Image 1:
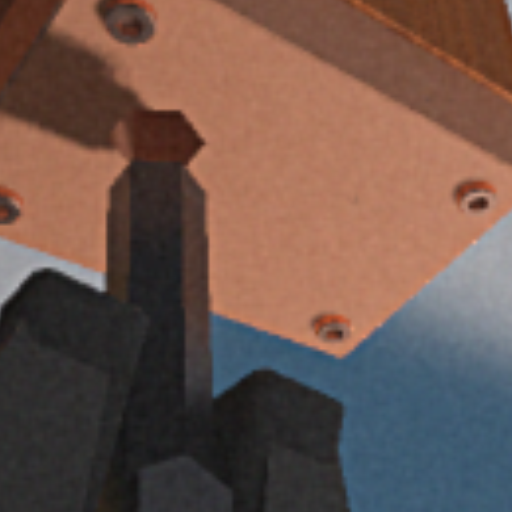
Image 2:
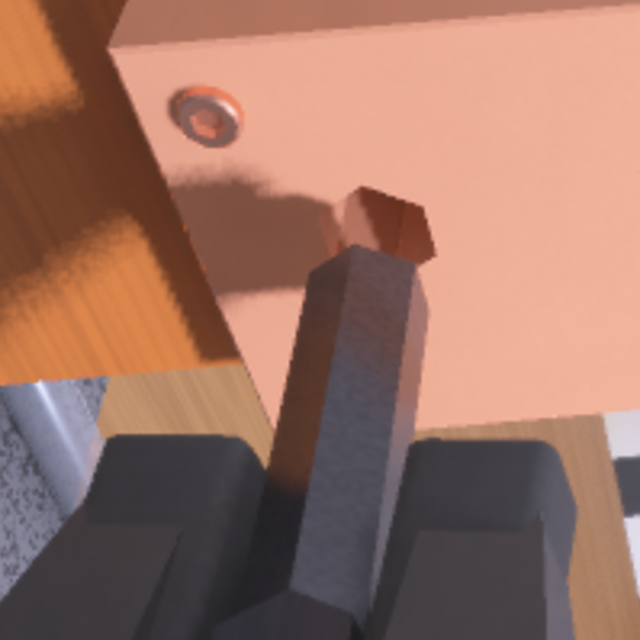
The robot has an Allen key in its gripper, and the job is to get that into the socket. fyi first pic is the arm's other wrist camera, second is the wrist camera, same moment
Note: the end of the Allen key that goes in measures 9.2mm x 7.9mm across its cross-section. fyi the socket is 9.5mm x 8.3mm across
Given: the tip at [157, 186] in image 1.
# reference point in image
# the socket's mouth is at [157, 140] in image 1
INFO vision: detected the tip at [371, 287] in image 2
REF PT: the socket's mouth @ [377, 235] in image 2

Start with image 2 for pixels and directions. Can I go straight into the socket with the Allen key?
Yes. It's lined up and straight, so push it straight in.
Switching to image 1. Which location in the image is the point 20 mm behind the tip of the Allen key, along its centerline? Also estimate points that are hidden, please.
[157, 350]
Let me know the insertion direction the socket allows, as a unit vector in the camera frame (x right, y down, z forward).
[-0.17, -0.83, 0.54]
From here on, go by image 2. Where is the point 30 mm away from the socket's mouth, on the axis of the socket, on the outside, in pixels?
[329, 519]
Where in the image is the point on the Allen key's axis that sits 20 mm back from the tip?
[338, 478]
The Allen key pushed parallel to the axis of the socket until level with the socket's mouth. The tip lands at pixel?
[379, 236]
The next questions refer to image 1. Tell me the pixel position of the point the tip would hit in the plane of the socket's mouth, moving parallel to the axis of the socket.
[157, 141]
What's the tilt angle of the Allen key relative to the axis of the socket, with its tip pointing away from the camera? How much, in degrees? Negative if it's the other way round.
0.0
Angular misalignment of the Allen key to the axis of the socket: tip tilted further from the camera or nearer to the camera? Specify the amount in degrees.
0.0°
